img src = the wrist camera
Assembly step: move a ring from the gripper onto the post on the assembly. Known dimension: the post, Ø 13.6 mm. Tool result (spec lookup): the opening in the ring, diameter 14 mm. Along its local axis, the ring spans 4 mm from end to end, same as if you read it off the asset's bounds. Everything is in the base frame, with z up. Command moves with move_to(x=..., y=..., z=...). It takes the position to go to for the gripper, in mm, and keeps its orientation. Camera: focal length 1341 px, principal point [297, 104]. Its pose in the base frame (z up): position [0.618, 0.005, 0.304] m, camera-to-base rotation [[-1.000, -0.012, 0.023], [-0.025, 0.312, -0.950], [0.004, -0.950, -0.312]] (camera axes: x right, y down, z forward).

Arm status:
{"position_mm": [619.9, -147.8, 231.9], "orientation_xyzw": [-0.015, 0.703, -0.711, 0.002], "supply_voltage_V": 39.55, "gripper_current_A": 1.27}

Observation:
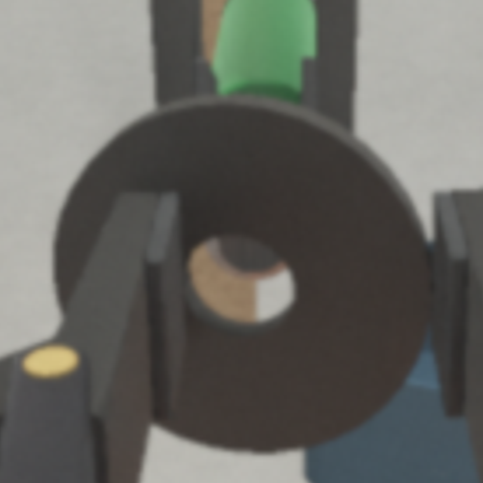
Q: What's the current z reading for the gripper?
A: 231.9
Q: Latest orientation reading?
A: [-0.015, 0.703, -0.711, 0.002]
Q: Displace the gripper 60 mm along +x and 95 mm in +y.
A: move_to(x=679.9, y=-52.8, z=231.9)
